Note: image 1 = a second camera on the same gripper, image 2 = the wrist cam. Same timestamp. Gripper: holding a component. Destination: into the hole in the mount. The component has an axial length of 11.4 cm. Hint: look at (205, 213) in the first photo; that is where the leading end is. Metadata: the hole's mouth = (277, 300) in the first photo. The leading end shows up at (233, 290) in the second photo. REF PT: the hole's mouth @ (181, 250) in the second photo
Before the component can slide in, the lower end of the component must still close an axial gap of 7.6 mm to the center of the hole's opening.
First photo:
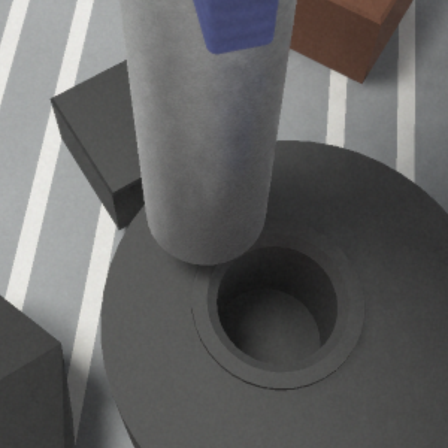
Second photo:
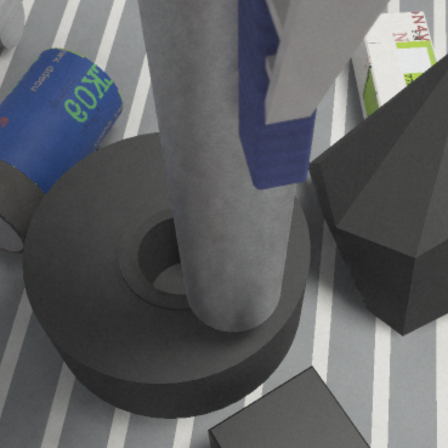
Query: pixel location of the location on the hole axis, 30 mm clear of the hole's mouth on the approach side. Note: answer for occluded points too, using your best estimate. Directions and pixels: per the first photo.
(293, 245)
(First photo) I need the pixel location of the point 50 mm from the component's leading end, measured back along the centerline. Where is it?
(207, 69)
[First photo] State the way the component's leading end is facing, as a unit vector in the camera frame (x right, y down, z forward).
[0.01, 0.53, 0.85]
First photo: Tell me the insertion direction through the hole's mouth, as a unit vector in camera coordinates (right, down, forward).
[0.00, 0.49, 0.87]
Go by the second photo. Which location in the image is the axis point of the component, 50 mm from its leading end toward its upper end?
(232, 186)
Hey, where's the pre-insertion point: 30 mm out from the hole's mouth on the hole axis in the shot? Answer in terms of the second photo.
(171, 189)
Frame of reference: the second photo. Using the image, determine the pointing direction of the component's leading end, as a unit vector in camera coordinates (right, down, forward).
[-0.01, 0.45, 0.89]
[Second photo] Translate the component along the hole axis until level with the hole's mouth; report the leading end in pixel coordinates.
(233, 302)
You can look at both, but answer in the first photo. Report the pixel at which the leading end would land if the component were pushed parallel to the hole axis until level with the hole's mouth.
(205, 227)
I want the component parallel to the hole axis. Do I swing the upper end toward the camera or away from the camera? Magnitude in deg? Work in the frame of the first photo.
toward, 2°
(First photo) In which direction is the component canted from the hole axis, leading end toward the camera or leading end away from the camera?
toward
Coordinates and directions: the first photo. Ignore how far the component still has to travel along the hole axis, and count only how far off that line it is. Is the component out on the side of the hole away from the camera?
Yes
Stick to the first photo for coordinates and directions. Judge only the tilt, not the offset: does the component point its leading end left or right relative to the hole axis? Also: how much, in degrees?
right, 1°
